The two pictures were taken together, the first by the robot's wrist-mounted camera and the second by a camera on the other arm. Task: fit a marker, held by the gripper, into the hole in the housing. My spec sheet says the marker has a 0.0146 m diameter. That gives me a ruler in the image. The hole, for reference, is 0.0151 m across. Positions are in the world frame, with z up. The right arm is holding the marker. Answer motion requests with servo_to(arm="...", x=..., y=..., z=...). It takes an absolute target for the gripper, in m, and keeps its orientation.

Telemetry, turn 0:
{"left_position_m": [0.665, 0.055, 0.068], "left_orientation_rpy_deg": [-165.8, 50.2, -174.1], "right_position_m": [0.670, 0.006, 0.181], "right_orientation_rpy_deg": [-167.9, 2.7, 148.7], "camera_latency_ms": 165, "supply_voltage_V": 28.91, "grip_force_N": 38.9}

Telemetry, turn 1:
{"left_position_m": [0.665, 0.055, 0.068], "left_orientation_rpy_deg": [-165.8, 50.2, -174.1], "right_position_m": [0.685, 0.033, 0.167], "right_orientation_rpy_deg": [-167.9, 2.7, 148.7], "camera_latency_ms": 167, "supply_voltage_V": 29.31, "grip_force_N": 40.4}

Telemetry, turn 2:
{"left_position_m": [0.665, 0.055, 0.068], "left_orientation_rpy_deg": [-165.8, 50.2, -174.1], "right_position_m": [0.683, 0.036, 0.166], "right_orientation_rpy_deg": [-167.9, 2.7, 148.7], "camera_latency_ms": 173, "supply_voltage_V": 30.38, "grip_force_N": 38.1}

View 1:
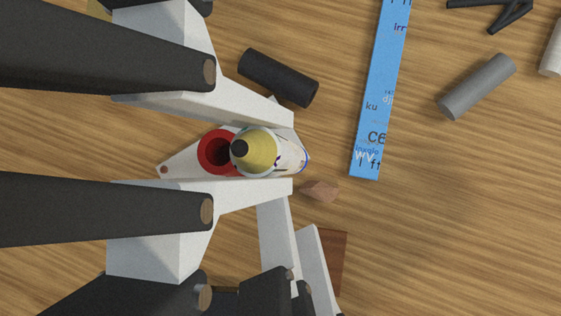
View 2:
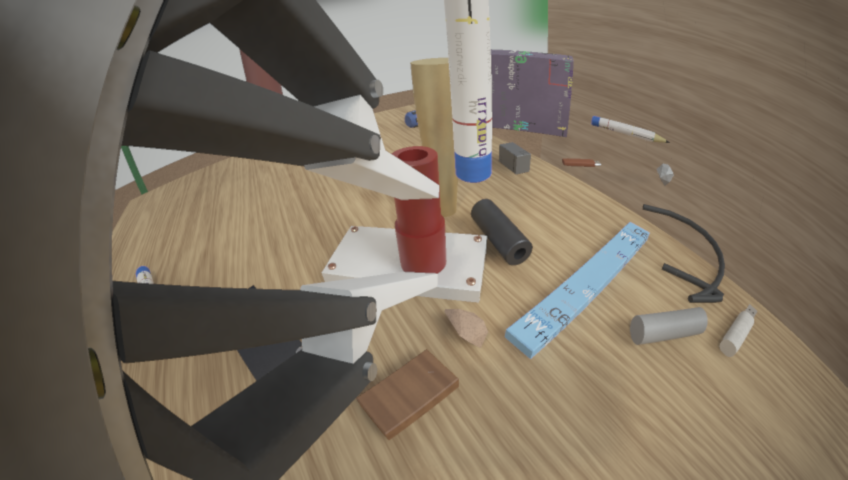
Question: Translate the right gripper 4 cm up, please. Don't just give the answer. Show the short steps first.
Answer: Now at [0.683, 0.036, 0.166]
Move by [0.000, 0.000, 0.040]
x: 0.683 + 0.000 = 0.683
y: 0.036 + 0.000 = 0.036
z: 0.166 + 0.040 = 0.206
Answer: servo_to(arm="right", x=0.683, y=0.036, z=0.206)

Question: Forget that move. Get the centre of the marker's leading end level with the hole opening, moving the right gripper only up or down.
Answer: servo_to(arm="right", x=0.683, y=0.036, z=0.164)

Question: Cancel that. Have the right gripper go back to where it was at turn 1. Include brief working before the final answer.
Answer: Now at [0.683, 0.036, 0.166]
Move by [0.002, -0.003, 0.001]
x: 0.683 + 0.002 = 0.685
y: 0.036 - 0.003 = 0.033
z: 0.166 + 0.001 = 0.167
Answer: servo_to(arm="right", x=0.685, y=0.033, z=0.167)
